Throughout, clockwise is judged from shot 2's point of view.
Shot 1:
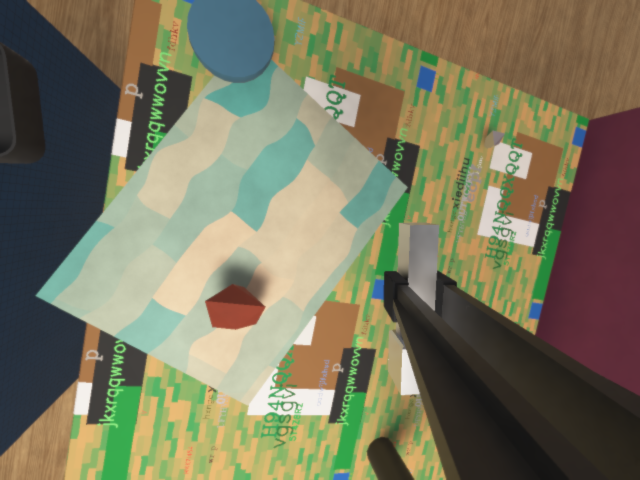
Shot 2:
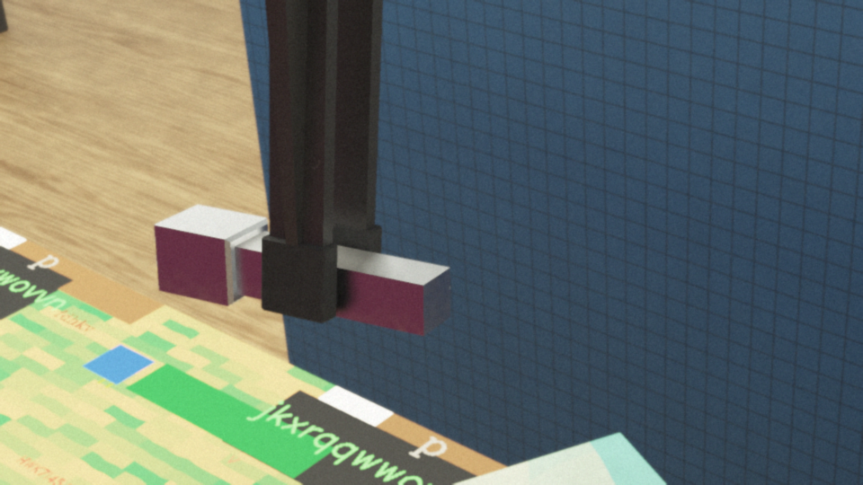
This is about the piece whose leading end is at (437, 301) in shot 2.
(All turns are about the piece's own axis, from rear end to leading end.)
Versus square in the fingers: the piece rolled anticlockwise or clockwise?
anticlockwise
